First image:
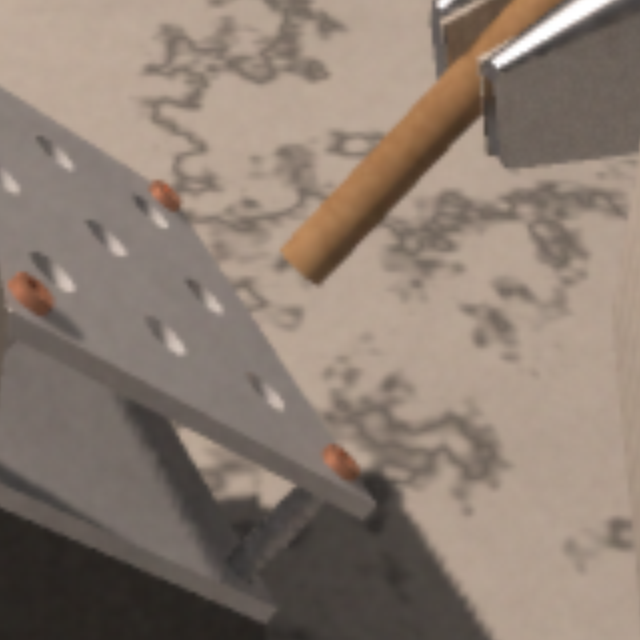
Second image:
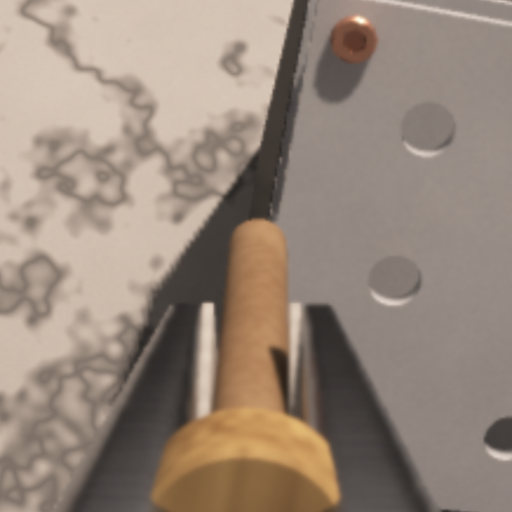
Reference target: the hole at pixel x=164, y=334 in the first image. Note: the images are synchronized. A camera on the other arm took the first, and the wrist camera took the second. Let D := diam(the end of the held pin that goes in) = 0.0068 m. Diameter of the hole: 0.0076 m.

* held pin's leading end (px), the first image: [300, 266]
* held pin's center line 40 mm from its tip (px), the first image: [520, 32]
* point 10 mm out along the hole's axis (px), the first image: [213, 281]
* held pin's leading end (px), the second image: [258, 246]
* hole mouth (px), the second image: [394, 280]
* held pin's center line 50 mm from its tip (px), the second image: [248, 468]
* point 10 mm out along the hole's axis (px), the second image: [401, 309]
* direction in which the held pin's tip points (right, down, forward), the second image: [0.00, -0.32, 0.95]
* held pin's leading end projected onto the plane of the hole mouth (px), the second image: [261, 182]
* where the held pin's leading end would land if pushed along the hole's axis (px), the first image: [169, 406]
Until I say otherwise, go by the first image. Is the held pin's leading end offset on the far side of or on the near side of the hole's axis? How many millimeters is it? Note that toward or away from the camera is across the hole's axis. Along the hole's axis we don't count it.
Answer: near side, 22.7 mm
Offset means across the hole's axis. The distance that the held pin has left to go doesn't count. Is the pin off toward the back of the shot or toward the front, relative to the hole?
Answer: Toward the front
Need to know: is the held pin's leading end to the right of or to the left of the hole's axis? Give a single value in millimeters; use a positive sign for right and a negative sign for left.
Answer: 6.9
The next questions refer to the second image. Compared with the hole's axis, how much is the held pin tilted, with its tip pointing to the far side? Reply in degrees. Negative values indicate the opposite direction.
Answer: 0
